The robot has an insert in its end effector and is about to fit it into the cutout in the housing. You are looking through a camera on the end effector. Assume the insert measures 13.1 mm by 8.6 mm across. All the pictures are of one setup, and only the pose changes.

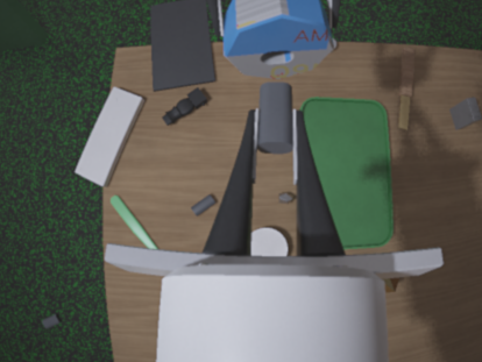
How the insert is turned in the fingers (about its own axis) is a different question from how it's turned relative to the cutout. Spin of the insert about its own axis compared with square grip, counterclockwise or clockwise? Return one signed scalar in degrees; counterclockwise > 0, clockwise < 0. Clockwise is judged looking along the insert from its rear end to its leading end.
0.0

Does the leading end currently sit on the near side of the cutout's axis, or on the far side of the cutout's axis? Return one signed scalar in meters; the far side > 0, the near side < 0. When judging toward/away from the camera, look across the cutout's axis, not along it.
0.000

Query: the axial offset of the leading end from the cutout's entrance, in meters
0.015 m

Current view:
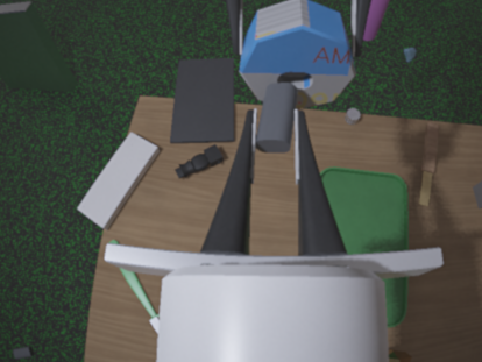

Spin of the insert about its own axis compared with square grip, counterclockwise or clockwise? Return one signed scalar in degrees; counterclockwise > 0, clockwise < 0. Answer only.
+12.4

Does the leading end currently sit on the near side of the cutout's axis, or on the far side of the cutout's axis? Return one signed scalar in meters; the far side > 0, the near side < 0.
+0.003

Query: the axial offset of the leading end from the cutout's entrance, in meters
0.002 m

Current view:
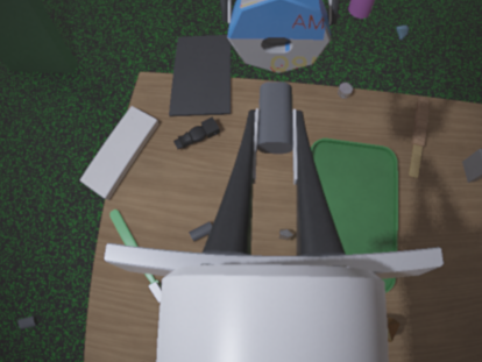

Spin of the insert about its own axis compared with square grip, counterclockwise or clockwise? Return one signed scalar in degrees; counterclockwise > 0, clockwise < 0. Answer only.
0.0

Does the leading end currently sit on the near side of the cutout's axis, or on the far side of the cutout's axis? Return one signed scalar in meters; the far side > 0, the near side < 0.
0.000

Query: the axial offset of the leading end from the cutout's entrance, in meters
0.026 m

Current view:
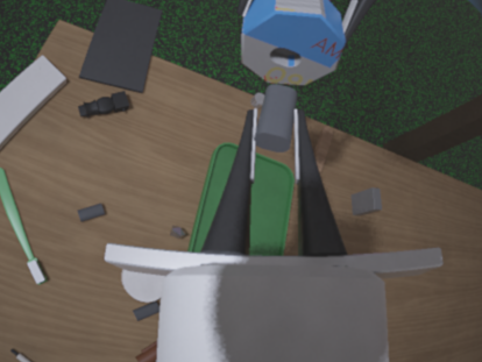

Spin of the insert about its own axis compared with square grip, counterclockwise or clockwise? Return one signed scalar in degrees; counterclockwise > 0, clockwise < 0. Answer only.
-11.4

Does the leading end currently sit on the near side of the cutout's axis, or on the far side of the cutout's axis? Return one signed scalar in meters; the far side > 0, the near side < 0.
+0.003

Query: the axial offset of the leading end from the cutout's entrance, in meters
0.018 m

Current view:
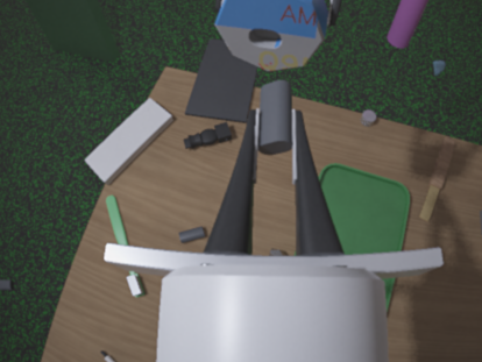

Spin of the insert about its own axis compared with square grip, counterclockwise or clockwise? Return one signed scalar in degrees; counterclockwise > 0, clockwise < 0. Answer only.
+28.9

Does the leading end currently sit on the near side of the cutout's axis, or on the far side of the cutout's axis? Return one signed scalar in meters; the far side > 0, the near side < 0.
+0.009

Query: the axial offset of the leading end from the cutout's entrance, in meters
0.017 m

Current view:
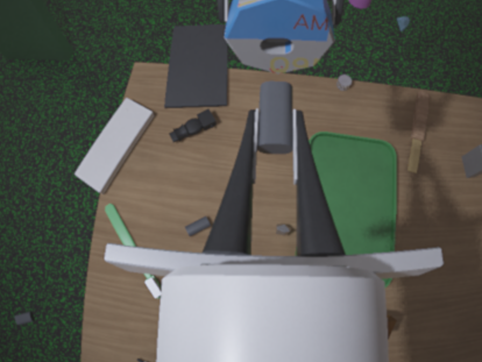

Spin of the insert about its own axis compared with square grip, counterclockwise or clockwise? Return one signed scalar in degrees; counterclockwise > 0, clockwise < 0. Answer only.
0.0

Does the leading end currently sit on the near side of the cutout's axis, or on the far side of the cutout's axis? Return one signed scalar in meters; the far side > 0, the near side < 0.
+0.005

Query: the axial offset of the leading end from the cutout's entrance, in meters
0.019 m
